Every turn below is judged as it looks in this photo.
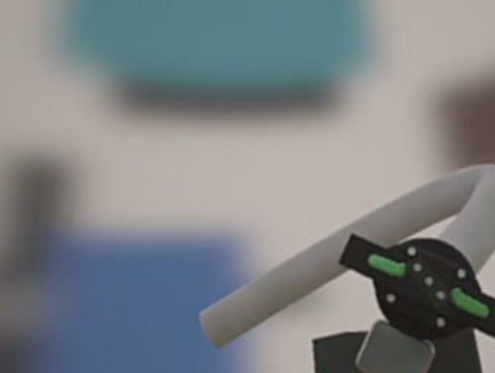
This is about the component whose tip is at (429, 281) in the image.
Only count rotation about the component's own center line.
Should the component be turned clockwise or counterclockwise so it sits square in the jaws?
counterclockwise

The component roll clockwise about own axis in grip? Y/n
yes
